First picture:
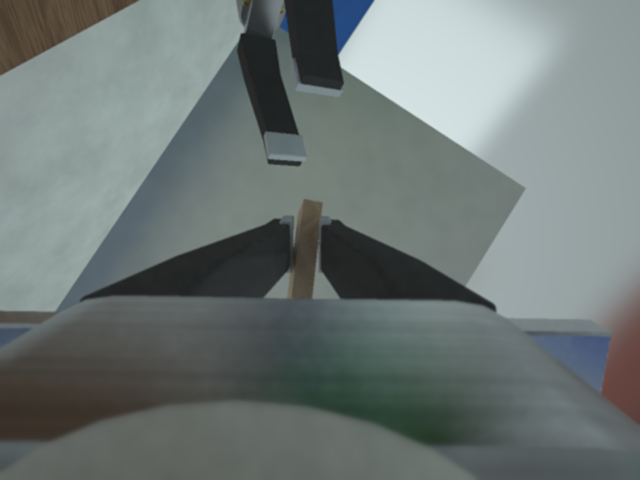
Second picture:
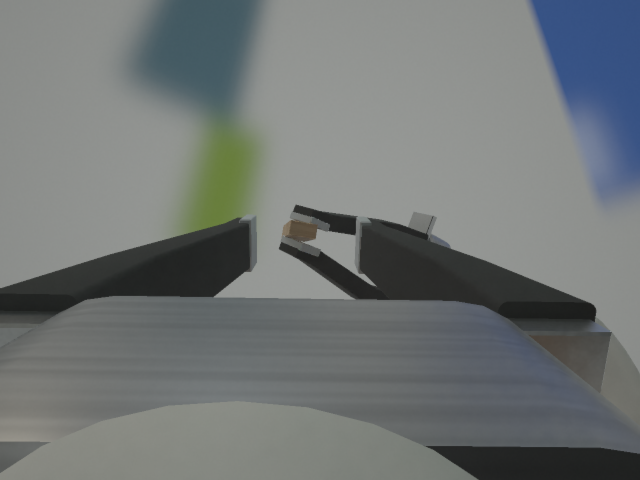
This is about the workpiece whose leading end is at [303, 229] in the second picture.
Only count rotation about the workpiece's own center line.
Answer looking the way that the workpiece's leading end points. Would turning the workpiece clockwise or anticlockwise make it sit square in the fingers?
Anticlockwise
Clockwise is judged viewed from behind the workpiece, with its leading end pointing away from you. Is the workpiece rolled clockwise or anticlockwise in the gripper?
Clockwise
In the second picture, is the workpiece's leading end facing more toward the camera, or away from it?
Toward
